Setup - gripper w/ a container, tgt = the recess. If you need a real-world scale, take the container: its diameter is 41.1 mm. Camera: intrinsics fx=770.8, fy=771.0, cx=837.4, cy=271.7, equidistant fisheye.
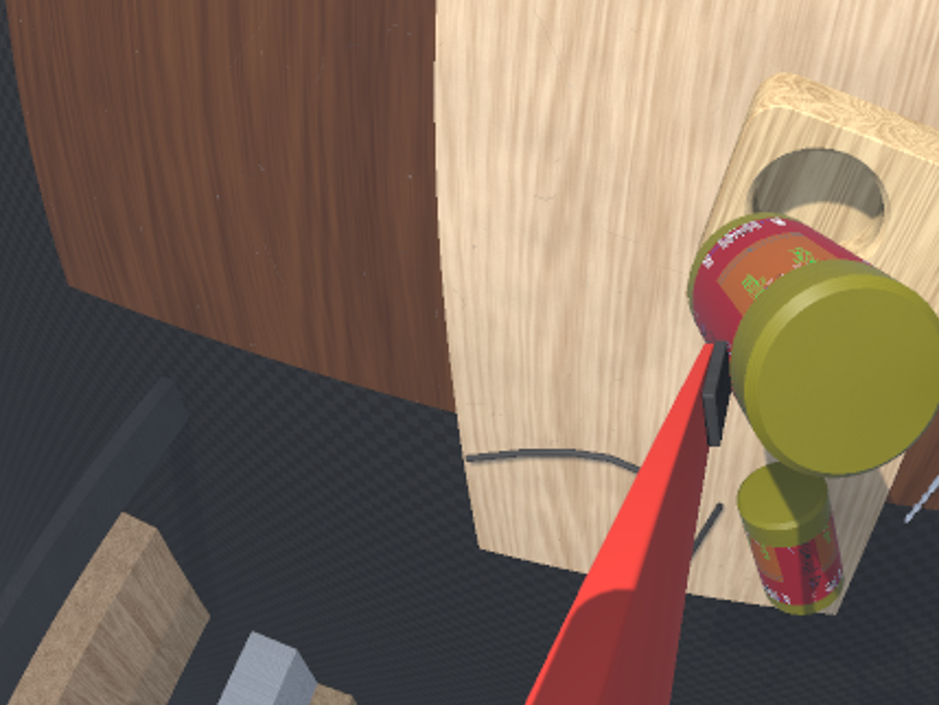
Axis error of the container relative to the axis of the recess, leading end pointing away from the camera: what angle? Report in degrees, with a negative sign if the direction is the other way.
21
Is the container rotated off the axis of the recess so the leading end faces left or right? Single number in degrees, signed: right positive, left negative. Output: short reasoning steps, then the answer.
Leading end at (761, 286)
50 mm back along its center line: (817, 345)
If it were straight, that would be at (743, 412)
The difference has a component of 67.8 px right
At about 4.65 px/mm, that's 67.8 / 4.65 = 14.6 mm
Its rear end leans asin(14.6 / 50) = 17° that way, so its leading end points left
So: -17
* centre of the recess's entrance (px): (817, 214)
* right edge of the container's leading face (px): (825, 287)
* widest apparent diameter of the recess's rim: 133 px
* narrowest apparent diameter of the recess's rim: 117 px
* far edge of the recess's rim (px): (810, 270)
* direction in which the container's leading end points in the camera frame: [-0.33, -0.23, 0.92]
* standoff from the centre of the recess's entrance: 40.9 mm
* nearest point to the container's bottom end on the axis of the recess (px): (814, 287)
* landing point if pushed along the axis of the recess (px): (772, 214)
